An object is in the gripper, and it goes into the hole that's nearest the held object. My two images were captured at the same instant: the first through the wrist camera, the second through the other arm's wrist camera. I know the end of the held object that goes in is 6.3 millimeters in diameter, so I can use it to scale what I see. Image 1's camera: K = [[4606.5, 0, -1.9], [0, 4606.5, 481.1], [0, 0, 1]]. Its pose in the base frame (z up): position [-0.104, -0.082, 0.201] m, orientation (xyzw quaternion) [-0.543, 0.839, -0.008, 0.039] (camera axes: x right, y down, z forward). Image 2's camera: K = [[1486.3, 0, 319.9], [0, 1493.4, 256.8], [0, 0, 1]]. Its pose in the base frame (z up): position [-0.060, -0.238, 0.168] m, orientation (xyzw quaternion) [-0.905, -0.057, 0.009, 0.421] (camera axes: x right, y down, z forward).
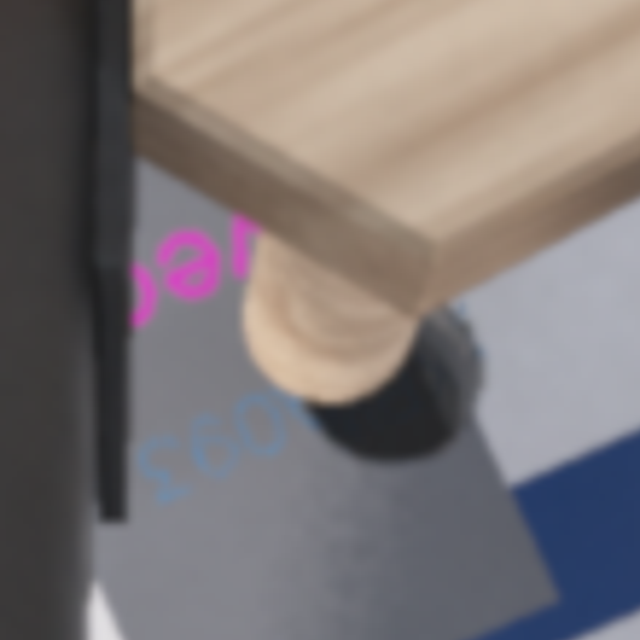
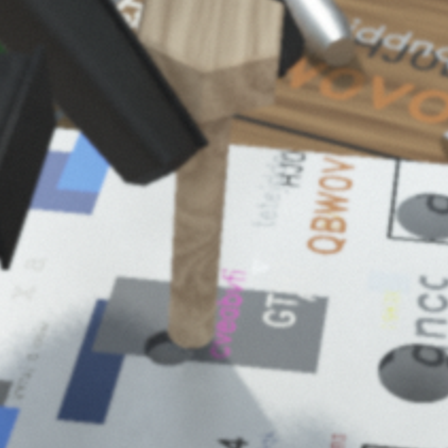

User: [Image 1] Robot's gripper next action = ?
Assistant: Tilt the object's upper end 2° left and 6° down in the image, pivoting on its tip. Move the object 0.24 cm right and 0.19 cm down in the image. Then guide it straight in.
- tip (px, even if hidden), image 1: [327, 322]
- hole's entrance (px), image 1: [391, 374]
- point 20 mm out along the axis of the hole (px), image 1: [407, 327]
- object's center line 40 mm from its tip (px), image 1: [402, 52]
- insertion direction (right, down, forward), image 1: [0.06, 0.06, 1.00]
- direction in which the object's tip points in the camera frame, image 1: [0.02, 0.16, 0.99]
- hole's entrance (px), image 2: [169, 347]
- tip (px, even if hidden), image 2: [190, 334]
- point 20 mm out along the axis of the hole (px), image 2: [164, 234]
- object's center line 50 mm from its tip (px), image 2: [209, 42]
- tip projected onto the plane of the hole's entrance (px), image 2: [191, 342]
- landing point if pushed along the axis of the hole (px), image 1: [326, 325]

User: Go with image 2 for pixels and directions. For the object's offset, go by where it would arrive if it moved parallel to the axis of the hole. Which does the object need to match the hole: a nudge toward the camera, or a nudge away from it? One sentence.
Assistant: It needs a nudge toward the camera.

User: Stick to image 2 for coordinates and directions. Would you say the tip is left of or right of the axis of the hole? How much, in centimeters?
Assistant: right, 0.29 cm

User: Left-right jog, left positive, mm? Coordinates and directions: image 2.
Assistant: 2.9 mm
